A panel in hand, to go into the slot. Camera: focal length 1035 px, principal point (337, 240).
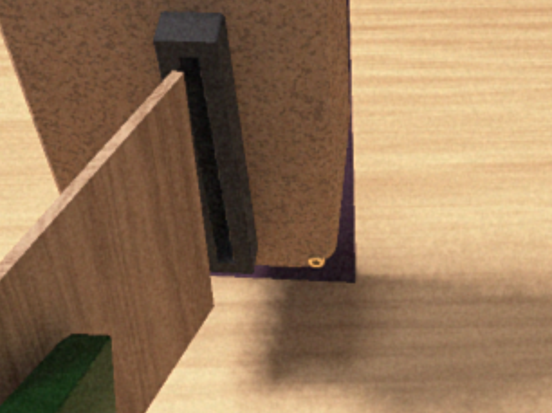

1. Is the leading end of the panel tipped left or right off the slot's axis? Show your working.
Leading end at (195, 199)
30 mm back along its center line: (131, 286)
If it were straight, that would be at (171, 307)
The difference has a component of 44.5 px left
At about 4.88 px/mm, that's 44.5 / 4.88 = 9.1 mm
Its back end leans asin(9.1 / 30) = 18° that way, so its leading end points right
Answer: Right

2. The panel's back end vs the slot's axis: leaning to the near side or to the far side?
Near side

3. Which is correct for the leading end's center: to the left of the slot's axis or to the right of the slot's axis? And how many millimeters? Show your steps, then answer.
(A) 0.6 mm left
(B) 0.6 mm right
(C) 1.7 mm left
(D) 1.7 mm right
Leading end at (195, 199), slot at (209, 171)
Gap along the axis ≈ 7.9 mm
Pushed straight in, it lands at (201, 173)
Its miss has a component of 7.4 px left
Scale that way ≈ 4.37 px/mm
Offset = 7.4 / 4.37 = 1.7 mm
Answer: C

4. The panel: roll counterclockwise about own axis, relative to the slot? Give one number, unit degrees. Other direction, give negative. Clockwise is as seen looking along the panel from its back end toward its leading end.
1

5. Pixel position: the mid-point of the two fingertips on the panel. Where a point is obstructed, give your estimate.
(48, 383)

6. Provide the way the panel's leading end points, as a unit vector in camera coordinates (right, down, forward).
[0.35, -0.63, 0.70]

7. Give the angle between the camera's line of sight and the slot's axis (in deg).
49°

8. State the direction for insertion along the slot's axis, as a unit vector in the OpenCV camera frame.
[0.08, -0.78, 0.62]

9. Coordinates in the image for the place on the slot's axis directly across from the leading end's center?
(203, 197)
